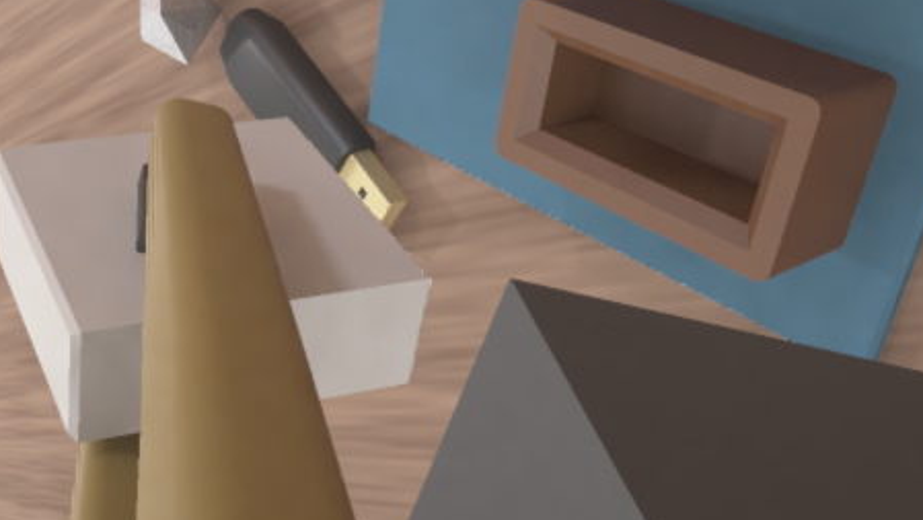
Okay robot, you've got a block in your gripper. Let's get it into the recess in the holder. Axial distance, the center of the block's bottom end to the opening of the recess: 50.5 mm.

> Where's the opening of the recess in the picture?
(636, 131)
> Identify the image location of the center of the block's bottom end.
(349, 239)
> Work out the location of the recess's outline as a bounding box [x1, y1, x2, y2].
[528, 43, 766, 228]
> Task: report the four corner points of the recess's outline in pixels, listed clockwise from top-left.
(545, 43), (766, 129), (737, 228), (528, 131)
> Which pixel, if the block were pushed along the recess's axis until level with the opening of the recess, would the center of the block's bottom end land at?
(677, 136)
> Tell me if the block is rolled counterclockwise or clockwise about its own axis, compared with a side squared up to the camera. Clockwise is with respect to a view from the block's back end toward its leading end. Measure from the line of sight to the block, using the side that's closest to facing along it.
Clockwise
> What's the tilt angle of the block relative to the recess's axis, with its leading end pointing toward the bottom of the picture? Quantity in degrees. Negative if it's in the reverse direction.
8
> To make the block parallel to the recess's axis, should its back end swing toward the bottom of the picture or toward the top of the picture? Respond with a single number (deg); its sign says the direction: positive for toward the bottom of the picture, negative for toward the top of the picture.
8
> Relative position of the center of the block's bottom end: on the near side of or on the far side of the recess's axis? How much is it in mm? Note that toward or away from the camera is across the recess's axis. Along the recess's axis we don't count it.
Near side, 5.2 mm
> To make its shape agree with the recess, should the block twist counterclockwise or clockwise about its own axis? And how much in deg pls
Counterclockwise, 4 degrees
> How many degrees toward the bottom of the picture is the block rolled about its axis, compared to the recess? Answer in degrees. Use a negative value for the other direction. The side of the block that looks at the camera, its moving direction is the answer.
4
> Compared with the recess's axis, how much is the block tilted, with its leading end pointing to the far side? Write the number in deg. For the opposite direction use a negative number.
-12
